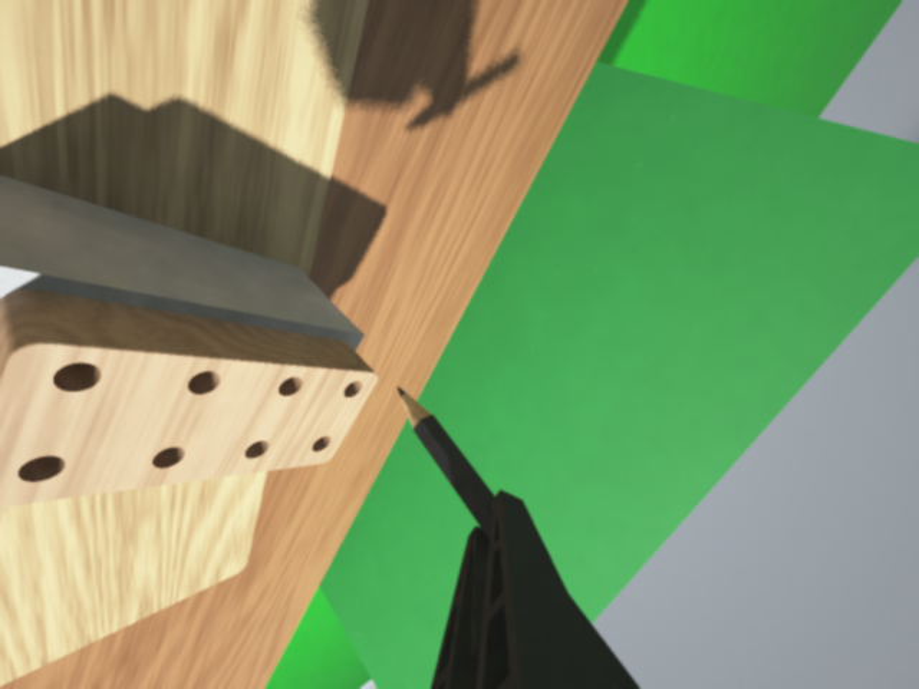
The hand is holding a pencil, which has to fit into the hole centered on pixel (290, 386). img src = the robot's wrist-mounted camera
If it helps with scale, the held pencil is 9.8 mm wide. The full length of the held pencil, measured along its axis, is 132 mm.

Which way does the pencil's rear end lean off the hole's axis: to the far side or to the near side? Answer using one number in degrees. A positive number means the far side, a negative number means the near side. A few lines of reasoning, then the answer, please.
If it were straight, the pencil would be seen about 57° from end-on
It's seen about 54° from end-on
Its rear end leans 57 - 54 = 3° to the near side, so its leading end points to the far side
Answer: -3

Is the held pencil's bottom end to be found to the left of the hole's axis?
No

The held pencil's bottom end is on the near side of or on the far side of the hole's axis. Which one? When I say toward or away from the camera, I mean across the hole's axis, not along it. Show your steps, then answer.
Leading end at [398, 387], hole at [290, 386]
Gap along the axis ≈ 39.2 mm
Pushed straight in, it lands at [342, 329]
Its miss has a component of 13.8 px to the near side
Scale that way ≈ 1.69 px/mm
Offset = 13.8 / 1.69 = 8.2 mm
Answer: Near side

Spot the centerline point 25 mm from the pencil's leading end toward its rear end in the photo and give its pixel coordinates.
[434, 437]

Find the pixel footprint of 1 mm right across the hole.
2.6

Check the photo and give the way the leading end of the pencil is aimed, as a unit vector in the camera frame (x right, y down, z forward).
[-0.56, -0.60, 0.57]
